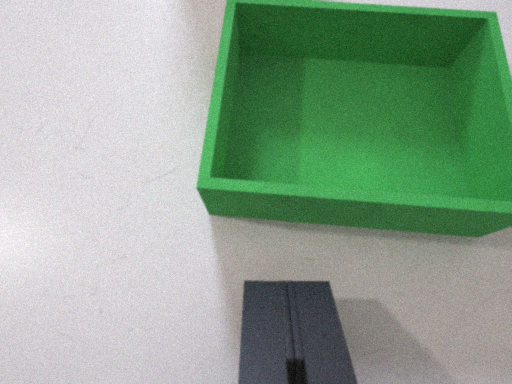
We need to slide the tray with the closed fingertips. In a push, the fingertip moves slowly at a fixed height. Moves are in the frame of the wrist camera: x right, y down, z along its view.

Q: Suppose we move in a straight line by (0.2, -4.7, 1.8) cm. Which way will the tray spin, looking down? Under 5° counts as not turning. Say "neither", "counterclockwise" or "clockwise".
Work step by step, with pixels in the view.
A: The push goes from (284, 304) to (285, 173).
In the view, it goes mostly up.
The center of mass is at (348, 120).
The push's line passes left of the center of mass.
Pushing up, left of the center of mass, turns it clockwise.
Answer: clockwise
